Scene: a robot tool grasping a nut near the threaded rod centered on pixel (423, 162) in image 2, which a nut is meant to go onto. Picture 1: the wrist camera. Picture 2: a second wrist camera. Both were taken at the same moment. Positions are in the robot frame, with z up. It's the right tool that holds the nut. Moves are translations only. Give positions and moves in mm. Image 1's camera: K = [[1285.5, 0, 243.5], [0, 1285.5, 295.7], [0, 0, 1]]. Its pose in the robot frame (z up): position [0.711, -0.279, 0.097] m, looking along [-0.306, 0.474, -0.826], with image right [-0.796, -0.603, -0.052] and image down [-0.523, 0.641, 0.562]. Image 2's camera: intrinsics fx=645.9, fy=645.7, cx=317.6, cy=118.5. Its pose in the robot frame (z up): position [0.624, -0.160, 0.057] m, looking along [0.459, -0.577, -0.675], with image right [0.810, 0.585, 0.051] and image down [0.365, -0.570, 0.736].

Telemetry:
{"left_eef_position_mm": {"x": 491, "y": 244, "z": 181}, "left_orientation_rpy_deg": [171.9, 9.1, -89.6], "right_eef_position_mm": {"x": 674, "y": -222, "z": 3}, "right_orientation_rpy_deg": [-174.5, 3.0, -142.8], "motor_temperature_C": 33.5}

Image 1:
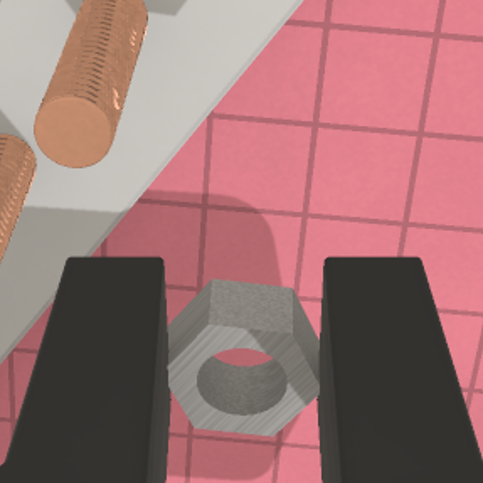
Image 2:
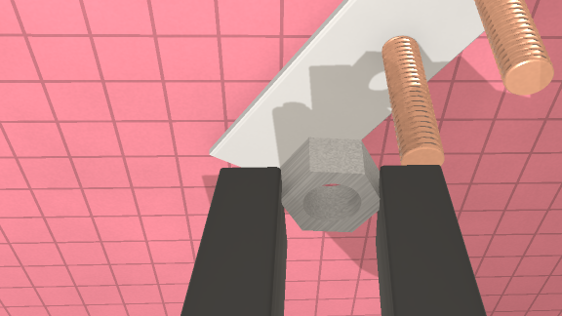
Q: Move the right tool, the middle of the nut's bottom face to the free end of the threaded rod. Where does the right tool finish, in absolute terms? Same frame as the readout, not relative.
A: {"x": 697, "y": -223, "z": -9}
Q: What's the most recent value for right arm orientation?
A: [-174.5, 3.0, -142.8]
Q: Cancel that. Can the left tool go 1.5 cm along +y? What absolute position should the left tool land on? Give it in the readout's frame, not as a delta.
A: {"x": 491, "y": 259, "z": 181}
